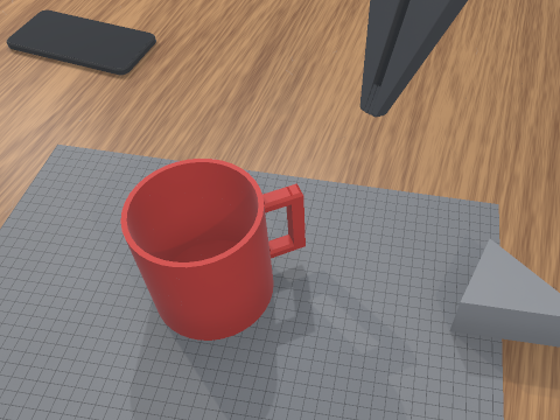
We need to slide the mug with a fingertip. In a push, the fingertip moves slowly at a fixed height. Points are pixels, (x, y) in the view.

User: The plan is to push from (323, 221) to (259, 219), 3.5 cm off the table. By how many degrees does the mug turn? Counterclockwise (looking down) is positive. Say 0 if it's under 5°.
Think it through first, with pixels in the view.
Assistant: In the view, it goes mostly left.
The center of mass is at (215, 254).
The push's line passes above the center of mass.
Pushing left, above the center of mass, turns it counterclockwise.
Answer: 17
